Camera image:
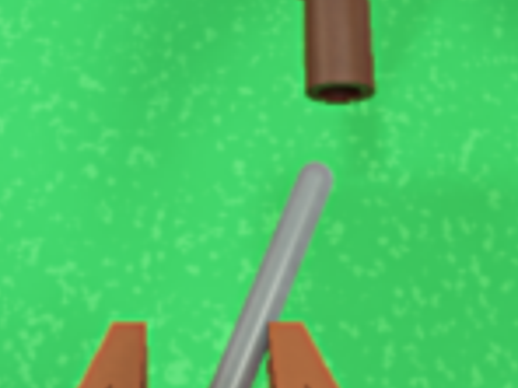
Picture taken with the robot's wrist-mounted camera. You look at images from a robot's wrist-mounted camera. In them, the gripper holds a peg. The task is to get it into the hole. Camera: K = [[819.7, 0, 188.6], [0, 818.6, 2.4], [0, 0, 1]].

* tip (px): [321, 163]
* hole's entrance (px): [339, 93]
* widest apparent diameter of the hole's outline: 44 px
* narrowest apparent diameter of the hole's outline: 14 px
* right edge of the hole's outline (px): [361, 93]
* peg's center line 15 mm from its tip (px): [279, 267]
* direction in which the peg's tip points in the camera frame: [0.43, -0.82, 0.38]
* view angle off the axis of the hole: 71°

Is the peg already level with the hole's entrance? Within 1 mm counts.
no
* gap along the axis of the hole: 9.6 mm
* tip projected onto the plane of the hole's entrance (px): [319, 97]

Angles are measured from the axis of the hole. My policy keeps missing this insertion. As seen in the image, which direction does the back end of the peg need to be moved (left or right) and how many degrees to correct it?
Right, 23 degrees

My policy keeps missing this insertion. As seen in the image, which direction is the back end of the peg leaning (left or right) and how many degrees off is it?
Left, 23 degrees
